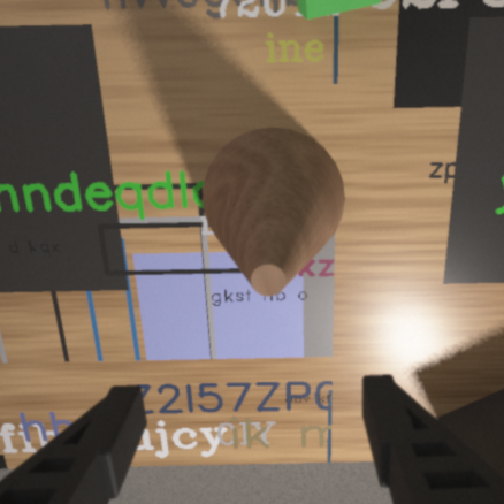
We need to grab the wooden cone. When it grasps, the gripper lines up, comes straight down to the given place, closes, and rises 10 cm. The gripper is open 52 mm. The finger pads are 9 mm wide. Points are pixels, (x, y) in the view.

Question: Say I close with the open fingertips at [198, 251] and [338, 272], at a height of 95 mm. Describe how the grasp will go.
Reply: It's held firmly, and lifts cleanly.
